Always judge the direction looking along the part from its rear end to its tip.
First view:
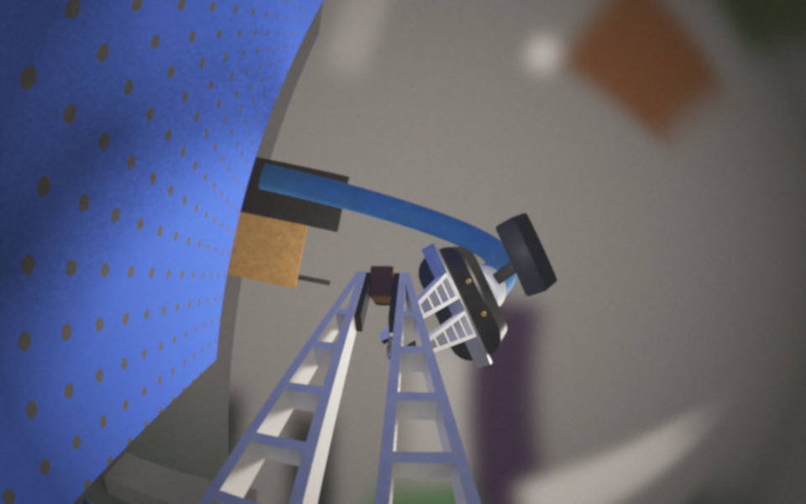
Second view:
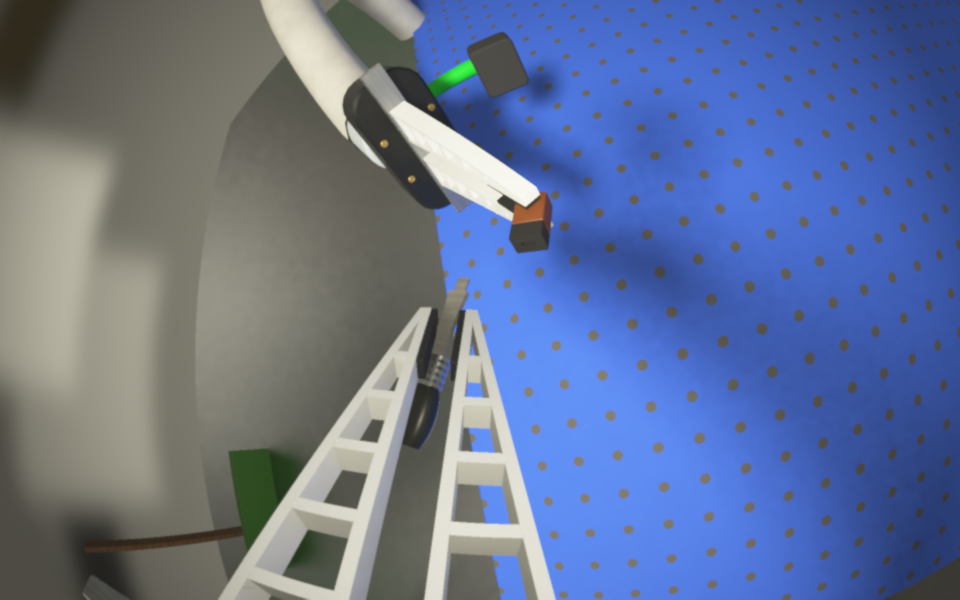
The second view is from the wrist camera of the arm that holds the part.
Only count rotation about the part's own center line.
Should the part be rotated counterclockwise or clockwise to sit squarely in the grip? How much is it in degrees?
clockwise, 26°
